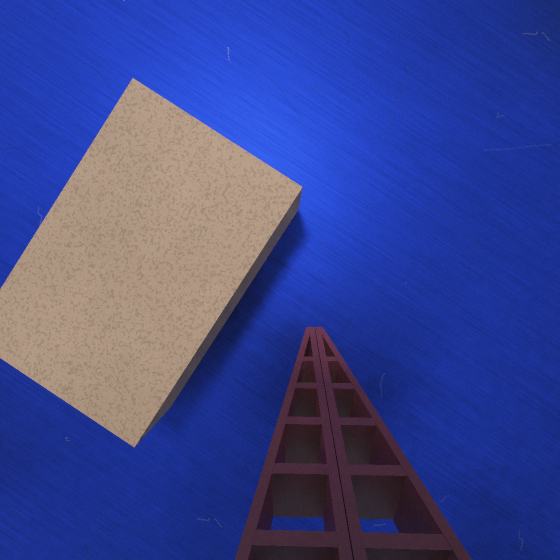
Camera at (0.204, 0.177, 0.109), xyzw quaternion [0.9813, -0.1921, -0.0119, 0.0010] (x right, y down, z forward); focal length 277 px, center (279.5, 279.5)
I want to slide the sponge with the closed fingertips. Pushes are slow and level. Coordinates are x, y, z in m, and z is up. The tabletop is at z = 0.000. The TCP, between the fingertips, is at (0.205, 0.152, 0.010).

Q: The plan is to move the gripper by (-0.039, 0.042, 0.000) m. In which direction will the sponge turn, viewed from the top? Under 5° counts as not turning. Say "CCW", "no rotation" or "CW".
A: no rotation
